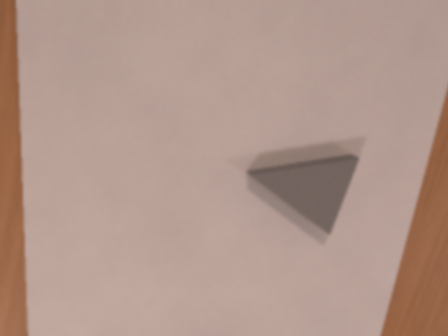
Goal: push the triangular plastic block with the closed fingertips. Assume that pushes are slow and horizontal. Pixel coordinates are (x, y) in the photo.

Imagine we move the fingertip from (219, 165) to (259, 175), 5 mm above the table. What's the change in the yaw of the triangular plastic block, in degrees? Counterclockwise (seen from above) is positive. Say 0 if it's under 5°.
0
